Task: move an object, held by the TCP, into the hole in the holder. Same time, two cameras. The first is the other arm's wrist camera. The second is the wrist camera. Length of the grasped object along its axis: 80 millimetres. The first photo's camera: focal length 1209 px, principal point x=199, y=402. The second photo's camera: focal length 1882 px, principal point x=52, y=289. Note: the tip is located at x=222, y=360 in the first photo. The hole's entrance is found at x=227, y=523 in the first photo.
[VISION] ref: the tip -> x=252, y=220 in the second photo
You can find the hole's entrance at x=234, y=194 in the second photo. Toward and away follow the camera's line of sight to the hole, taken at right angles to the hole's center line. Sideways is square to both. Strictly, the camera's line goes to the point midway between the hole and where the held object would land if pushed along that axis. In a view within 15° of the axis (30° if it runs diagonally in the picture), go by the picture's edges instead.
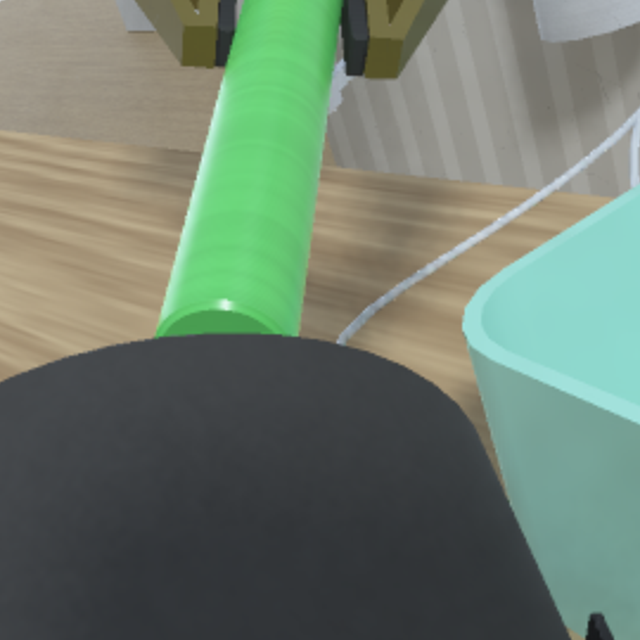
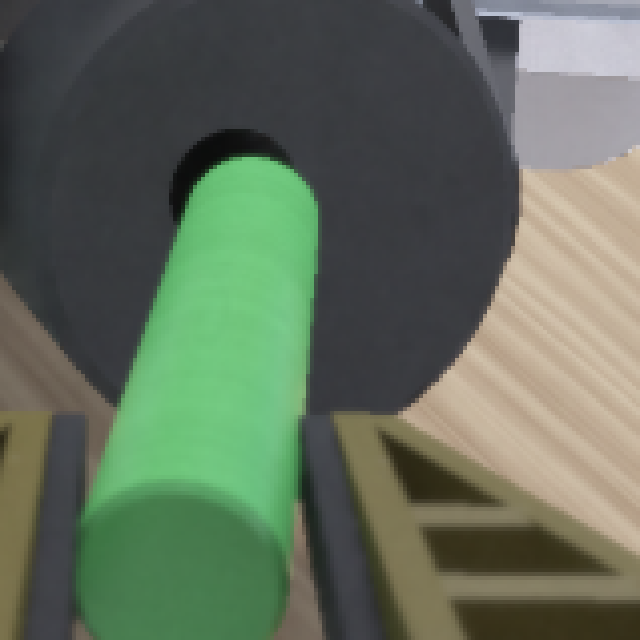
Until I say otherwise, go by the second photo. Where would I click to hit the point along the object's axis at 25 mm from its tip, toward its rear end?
x=236, y=297

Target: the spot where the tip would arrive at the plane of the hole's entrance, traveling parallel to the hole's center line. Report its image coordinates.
x=204, y=191

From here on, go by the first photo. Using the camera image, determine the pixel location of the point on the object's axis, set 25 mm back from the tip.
x=253, y=205

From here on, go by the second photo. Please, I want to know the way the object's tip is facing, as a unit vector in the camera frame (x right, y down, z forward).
[0.15, -0.30, 0.94]

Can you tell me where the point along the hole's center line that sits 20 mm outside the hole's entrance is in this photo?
x=292, y=228

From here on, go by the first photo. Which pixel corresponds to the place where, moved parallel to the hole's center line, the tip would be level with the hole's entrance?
x=267, y=514

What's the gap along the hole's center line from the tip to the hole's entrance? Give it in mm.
17.5 mm

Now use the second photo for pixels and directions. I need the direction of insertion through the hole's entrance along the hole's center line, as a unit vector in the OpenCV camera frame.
[-0.19, -0.21, 0.96]

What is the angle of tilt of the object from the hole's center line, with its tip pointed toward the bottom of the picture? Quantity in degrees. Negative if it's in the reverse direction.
-15

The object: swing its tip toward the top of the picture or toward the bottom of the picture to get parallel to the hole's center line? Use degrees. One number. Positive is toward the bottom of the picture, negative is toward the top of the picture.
15

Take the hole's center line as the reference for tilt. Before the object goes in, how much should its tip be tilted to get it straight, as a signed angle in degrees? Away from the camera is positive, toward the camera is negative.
-15°

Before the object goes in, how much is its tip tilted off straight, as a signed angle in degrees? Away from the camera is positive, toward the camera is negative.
+15°

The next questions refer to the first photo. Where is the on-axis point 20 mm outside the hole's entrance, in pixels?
x=180, y=348

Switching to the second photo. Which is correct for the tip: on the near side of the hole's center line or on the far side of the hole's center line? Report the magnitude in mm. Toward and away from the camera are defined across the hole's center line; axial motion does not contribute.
near side, 3.1 mm

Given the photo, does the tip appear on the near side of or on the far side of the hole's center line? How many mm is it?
near side, 3.1 mm

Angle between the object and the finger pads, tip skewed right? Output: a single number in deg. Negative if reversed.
6

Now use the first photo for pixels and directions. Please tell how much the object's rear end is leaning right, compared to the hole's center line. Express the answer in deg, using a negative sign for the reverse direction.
18

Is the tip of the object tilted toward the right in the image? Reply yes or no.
no
